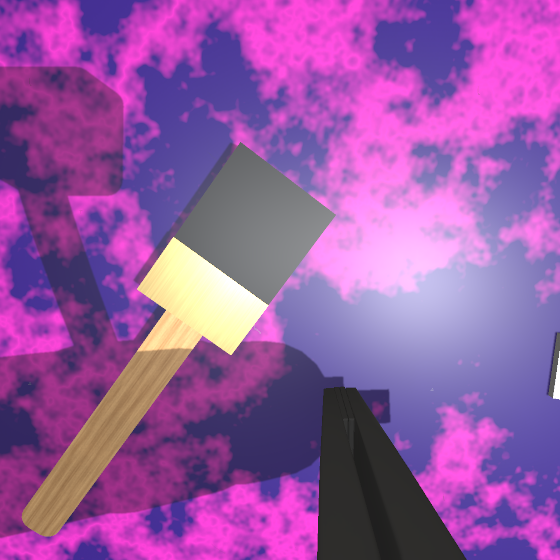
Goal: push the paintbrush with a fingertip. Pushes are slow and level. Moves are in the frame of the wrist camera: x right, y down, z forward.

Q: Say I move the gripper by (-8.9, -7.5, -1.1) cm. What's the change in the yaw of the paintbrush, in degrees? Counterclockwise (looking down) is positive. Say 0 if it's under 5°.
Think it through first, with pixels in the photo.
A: The push goes from (338, 404) to (125, 229).
In the photo, it goes mostly left.
The center of mass is at (183, 325).
The push's line passes above the center of mass.
Pushing left, above the center of mass, turns it counterclockwise.
Answer: 37
